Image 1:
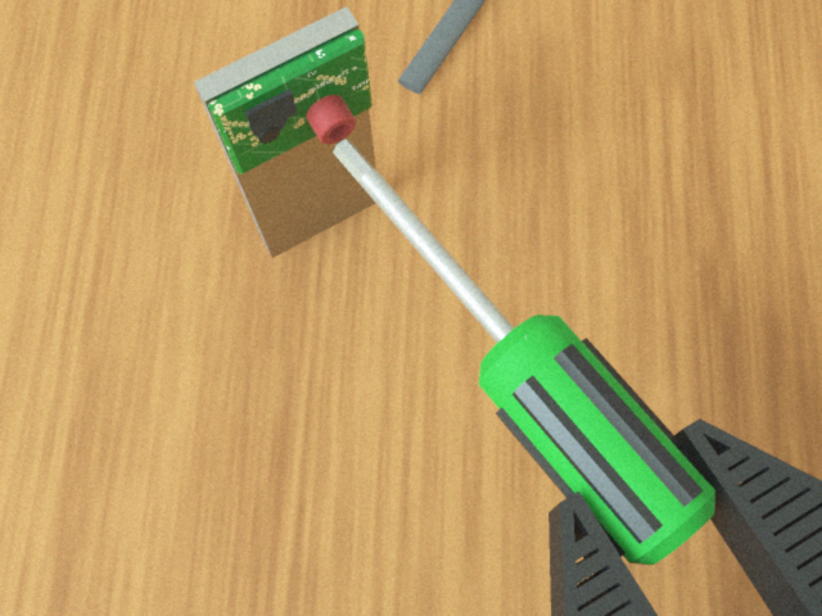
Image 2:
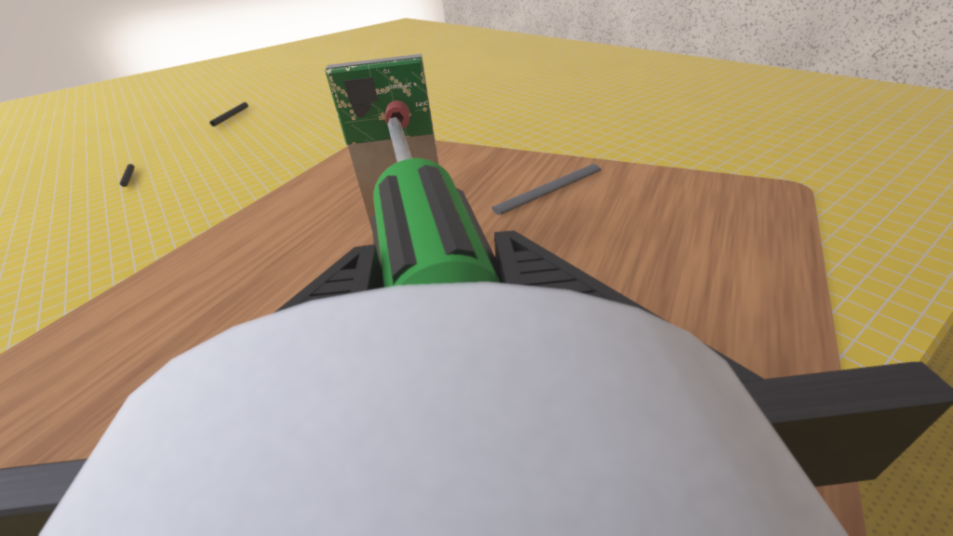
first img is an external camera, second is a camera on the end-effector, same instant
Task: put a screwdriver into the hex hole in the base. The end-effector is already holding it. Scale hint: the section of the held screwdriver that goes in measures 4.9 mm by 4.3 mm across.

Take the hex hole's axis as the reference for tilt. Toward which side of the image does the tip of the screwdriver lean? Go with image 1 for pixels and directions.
Left
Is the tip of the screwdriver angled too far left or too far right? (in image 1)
Too far left
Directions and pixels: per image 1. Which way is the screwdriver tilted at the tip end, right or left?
Left
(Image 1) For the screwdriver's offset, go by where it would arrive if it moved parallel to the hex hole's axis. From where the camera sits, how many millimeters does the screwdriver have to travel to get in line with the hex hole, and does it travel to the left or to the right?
1 mm, to the right
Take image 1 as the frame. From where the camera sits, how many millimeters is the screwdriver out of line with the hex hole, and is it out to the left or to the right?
1 mm, to the left
